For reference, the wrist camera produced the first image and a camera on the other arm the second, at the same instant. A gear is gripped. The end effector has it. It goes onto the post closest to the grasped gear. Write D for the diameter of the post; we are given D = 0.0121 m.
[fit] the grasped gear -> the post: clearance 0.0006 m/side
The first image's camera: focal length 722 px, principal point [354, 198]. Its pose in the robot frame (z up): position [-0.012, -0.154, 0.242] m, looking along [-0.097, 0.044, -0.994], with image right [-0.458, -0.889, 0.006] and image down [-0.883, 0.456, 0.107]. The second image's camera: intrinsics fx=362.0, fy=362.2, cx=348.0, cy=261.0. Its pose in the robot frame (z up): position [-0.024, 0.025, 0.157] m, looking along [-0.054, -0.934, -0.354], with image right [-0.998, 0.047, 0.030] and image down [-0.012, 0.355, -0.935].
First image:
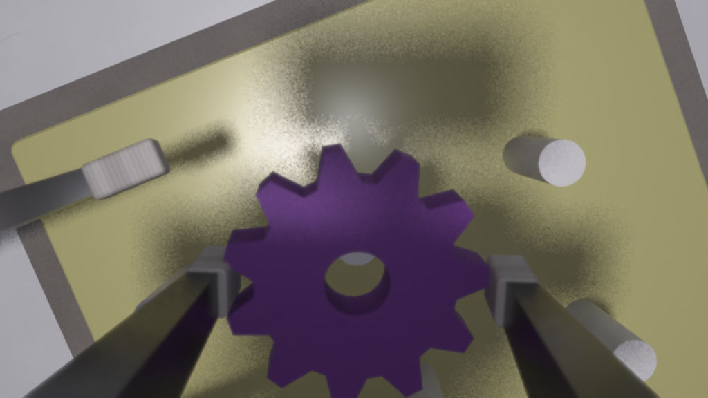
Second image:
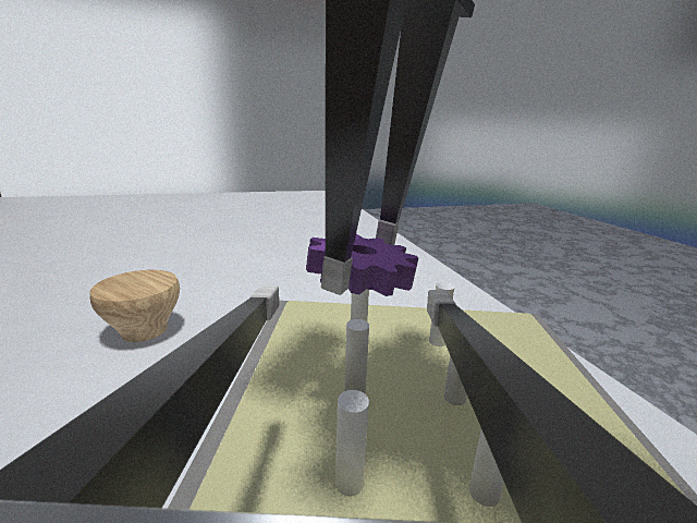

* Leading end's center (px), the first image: [353, 266]
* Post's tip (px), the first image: [356, 242]
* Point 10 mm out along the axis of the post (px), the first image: [357, 249]
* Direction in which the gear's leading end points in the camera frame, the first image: [-0.07, -0.21, 0.98]
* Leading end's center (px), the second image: [359, 271]
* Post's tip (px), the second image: [358, 324]
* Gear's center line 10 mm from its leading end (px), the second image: [363, 252]
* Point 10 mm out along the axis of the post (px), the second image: [358, 307]
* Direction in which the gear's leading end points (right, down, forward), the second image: [-0.15, 0.93, 0.34]
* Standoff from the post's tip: 0.031 m
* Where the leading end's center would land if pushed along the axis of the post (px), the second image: [357, 325]
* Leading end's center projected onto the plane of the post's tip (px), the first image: [352, 243]
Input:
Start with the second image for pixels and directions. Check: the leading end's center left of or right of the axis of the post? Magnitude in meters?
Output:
0.000 m
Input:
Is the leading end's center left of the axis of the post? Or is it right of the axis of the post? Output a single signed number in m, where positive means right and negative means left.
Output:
0.000
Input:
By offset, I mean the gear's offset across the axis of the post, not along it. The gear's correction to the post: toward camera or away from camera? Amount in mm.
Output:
Away from camera, 1 mm.
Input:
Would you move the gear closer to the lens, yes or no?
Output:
No
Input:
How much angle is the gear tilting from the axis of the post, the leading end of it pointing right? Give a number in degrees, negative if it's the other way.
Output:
-7
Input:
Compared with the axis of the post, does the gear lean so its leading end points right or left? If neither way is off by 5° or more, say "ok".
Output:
Left
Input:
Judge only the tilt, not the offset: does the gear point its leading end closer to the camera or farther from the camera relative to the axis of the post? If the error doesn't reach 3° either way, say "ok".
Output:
ok
